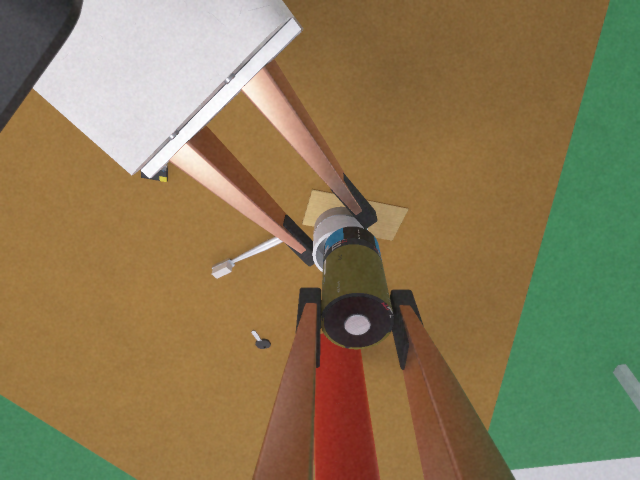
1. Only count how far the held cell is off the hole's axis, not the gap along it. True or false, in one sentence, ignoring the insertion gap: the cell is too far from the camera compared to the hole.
False, it is not too far from the camera.
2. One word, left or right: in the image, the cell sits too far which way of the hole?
right
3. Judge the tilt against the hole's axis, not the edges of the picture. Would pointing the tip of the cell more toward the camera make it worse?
No
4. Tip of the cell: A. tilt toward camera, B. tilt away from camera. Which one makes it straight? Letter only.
A
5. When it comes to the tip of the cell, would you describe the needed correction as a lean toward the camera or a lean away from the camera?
Toward
